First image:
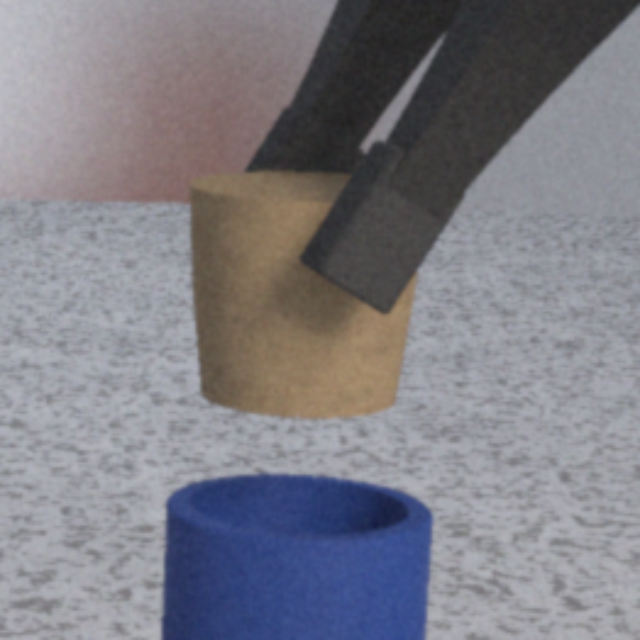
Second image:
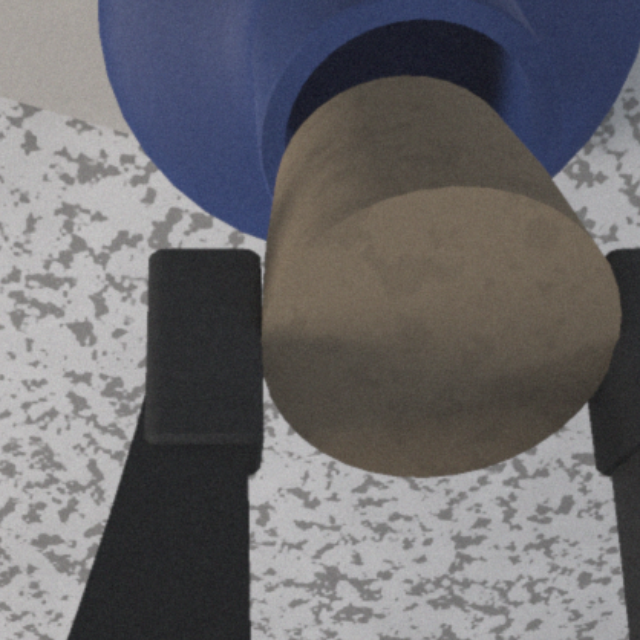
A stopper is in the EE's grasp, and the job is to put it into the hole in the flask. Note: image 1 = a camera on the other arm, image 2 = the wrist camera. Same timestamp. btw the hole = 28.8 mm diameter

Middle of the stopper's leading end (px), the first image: (297, 397)
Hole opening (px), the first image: (299, 505)
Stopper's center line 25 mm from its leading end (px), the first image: (306, 204)
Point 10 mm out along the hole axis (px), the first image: (302, 431)
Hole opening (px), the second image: (410, 142)
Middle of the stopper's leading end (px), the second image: (396, 190)
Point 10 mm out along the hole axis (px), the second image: (423, 183)
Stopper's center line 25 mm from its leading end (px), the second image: (434, 330)
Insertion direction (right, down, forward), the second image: [0.00, -0.60, 0.80]
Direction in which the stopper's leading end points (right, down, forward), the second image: [0.00, -0.60, 0.80]
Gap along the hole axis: 15.5 mm
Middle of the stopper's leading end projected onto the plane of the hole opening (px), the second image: (379, 125)
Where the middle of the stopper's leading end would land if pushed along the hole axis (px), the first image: (291, 513)
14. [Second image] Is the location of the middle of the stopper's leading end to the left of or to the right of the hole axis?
Left
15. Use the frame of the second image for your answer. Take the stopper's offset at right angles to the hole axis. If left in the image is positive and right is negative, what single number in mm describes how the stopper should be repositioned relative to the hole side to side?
-2.8 mm
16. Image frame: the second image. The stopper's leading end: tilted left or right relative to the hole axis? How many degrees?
0 degrees
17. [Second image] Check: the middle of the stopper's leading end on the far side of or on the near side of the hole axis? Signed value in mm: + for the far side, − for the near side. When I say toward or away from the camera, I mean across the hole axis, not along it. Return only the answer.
-3.2
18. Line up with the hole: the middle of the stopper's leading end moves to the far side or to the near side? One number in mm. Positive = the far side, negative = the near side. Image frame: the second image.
3.2
